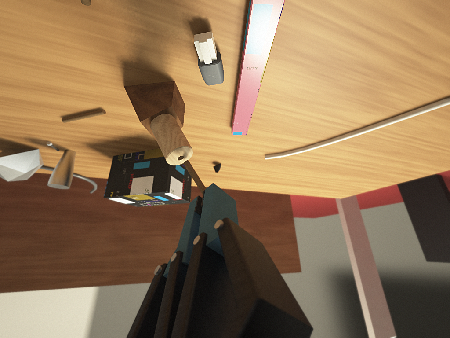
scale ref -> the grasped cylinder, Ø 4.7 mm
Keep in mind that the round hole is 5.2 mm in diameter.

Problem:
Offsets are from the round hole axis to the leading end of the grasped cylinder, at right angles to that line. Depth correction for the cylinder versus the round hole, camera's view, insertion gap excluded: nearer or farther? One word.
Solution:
nearer
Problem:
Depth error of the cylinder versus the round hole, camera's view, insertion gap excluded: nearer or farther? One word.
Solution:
farther
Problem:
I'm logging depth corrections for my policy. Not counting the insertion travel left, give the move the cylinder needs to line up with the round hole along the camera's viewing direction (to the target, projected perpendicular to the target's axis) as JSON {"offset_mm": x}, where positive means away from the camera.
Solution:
{"offset_mm": -3.4}
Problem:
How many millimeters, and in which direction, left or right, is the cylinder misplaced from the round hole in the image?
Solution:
2.2 mm, right
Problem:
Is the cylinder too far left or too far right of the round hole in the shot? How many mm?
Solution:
Right, 2.2 mm
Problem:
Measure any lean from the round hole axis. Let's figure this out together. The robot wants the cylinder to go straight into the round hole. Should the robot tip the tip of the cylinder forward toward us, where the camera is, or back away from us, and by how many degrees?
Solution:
Back away from us, 10 degrees.
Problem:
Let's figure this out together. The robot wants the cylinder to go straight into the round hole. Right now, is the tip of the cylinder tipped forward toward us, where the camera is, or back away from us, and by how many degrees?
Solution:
Forward toward us, 10 degrees.
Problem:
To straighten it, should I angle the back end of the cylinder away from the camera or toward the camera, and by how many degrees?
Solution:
Toward the camera, 10 degrees
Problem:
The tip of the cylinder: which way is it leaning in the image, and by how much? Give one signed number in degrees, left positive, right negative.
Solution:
4°
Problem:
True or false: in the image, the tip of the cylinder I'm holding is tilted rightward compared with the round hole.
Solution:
False
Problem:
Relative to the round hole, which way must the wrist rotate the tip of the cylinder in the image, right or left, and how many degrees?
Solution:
Right, 4 degrees
